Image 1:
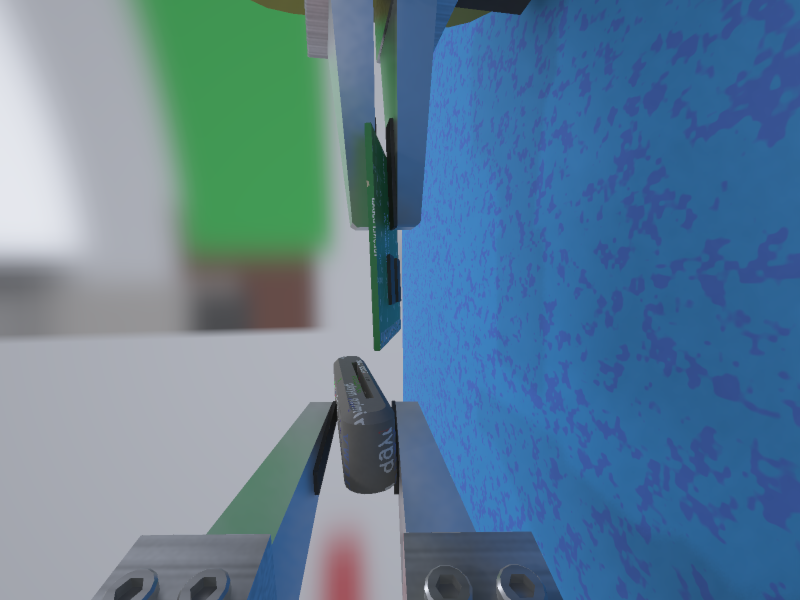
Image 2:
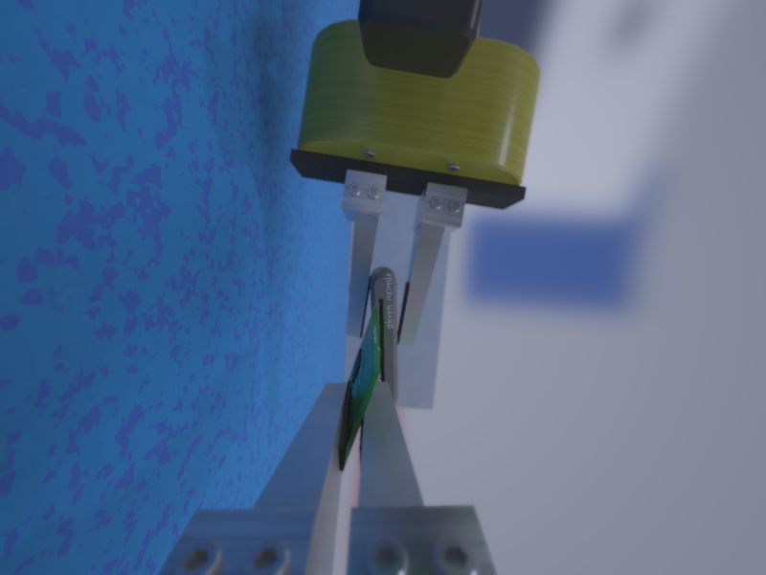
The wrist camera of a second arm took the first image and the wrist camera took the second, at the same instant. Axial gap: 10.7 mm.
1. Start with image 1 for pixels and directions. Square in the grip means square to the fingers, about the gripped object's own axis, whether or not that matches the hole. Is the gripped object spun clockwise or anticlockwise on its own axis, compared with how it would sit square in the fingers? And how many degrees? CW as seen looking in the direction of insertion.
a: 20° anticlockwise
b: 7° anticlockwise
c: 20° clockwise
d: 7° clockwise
c
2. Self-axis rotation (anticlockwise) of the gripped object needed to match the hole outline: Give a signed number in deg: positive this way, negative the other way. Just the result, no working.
20
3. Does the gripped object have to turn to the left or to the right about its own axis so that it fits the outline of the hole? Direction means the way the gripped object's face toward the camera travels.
Right
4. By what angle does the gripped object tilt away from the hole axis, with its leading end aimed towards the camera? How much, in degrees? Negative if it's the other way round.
0
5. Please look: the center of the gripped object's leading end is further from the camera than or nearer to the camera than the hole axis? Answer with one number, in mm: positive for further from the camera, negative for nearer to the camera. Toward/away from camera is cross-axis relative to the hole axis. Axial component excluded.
0
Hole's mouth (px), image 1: [360, 376]
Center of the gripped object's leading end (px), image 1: [390, 338]
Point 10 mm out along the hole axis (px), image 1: [358, 342]
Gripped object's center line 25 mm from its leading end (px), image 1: [386, 251]
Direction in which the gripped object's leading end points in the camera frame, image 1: [0.04, 1.00, 0.04]
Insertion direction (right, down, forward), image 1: [0.04, 1.00, 0.04]
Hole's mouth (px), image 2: [381, 342]
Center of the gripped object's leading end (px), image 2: [360, 351]
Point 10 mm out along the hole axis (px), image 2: [382, 351]
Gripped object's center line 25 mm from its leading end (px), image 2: [357, 382]
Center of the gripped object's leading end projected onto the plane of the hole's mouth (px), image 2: [361, 340]
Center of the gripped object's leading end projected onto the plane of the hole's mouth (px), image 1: [391, 374]
